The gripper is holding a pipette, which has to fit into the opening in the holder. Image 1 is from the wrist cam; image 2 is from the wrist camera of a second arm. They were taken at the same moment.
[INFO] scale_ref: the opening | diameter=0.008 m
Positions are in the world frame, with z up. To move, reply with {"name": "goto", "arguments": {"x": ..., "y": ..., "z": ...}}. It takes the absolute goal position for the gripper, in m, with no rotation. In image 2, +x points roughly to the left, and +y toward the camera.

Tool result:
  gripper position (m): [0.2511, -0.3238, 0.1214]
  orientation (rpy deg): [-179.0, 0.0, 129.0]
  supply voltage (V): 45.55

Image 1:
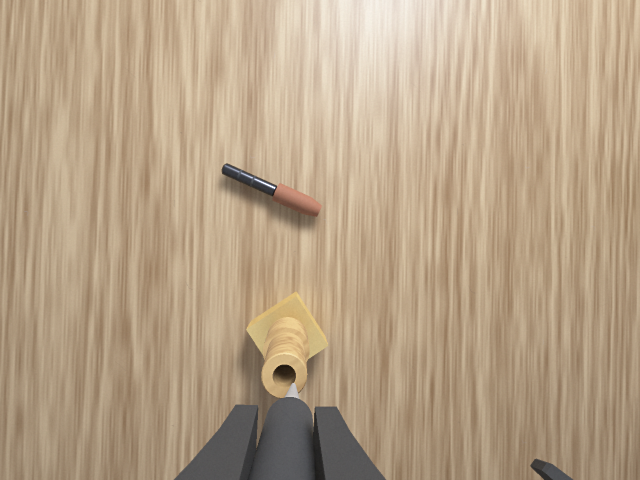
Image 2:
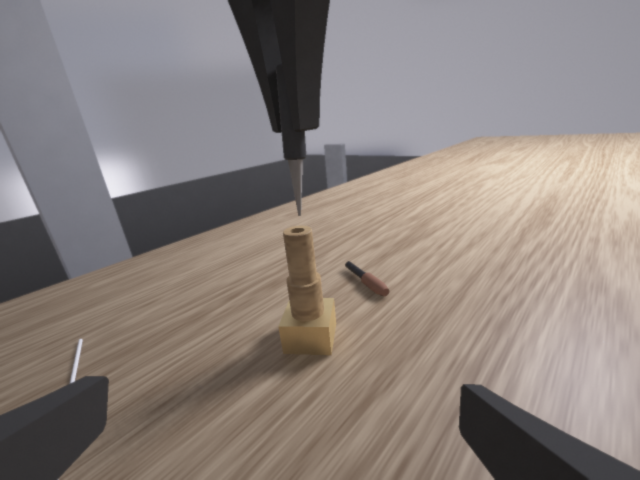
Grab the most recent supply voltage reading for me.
45.55 V
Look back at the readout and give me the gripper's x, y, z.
[0.2511, -0.3238, 0.1214]
